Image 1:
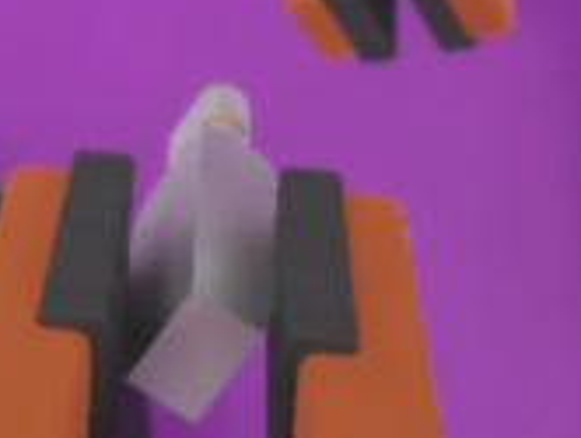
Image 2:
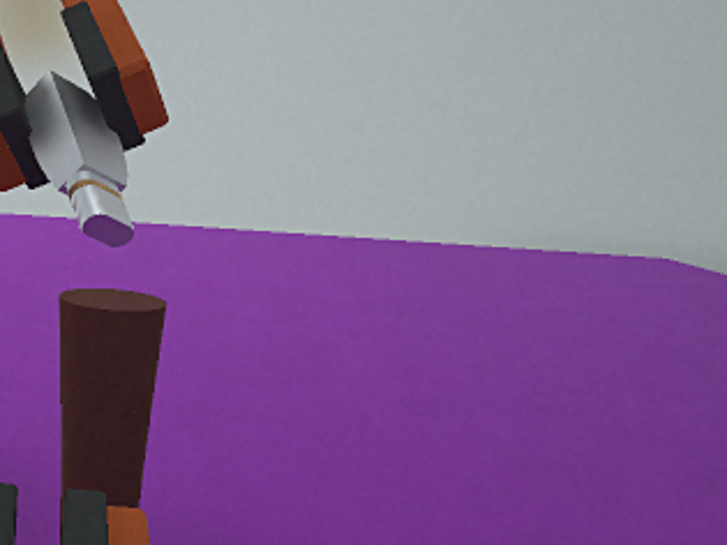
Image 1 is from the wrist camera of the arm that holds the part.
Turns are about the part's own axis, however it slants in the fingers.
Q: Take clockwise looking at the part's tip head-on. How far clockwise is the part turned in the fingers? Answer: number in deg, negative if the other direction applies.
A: -30
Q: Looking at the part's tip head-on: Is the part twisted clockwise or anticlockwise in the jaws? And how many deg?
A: 30° anticlockwise
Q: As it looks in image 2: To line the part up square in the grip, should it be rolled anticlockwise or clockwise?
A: Clockwise
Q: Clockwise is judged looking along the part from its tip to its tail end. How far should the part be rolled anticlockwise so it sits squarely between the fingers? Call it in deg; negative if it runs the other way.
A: -30
